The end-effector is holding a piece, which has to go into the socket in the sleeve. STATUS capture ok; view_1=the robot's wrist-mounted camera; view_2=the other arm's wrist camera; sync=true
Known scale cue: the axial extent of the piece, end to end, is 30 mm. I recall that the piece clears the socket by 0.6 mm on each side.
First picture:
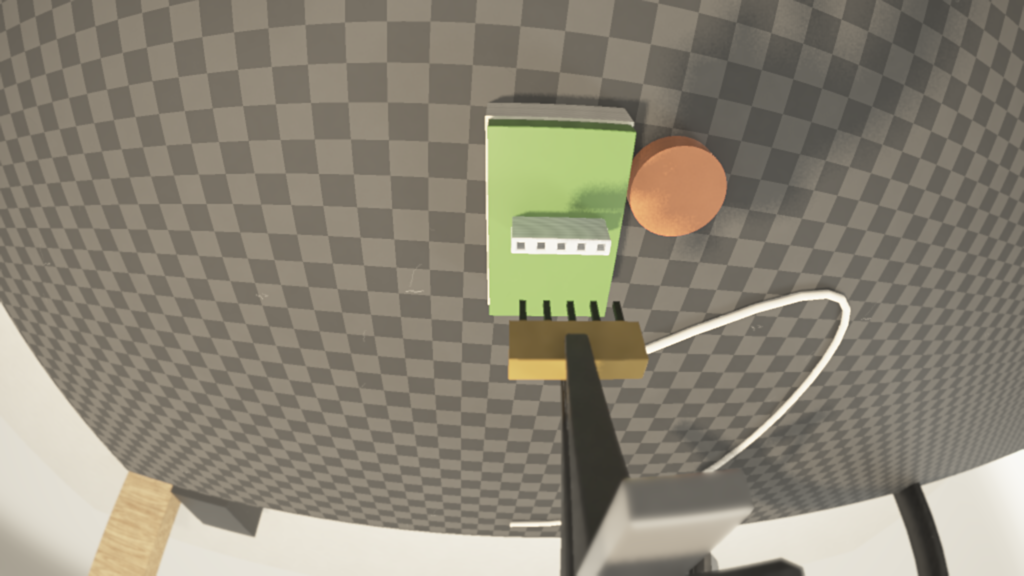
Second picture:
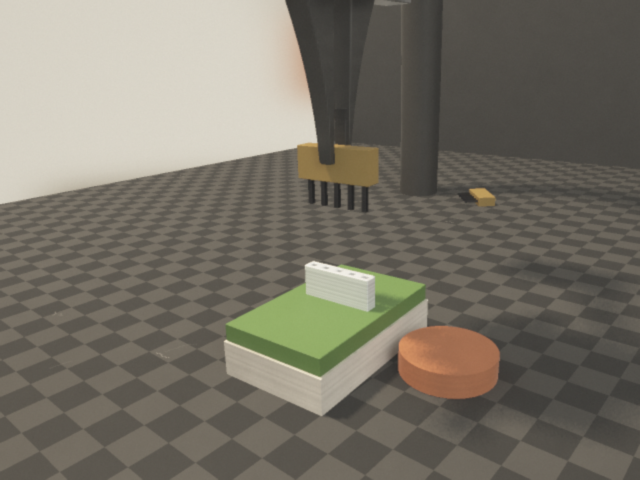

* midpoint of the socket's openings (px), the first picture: (561, 246)
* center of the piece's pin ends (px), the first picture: (569, 303)
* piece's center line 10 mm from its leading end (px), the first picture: (572, 323)
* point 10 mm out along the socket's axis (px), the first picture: (563, 262)
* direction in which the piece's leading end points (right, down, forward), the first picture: [0.00, -0.64, 0.77]
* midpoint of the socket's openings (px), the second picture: (338, 270)
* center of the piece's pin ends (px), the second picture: (337, 207)
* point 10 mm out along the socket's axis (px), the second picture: (338, 251)
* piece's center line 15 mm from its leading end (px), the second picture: (337, 177)
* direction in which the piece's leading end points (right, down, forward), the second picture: [0.03, 0.95, 0.31]
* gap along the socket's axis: 33.1 mm
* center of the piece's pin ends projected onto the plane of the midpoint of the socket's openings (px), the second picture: (338, 270)
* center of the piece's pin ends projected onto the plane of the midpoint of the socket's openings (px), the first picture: (561, 247)

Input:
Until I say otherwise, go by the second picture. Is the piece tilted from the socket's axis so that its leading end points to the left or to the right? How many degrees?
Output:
0°

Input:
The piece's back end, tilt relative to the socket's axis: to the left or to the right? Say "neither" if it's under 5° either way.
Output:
neither

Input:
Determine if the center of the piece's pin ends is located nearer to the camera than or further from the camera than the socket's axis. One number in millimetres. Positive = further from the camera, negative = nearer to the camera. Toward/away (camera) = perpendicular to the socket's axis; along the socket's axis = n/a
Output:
-0.2

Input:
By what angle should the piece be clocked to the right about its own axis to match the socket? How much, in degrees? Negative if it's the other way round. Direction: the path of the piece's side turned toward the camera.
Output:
0
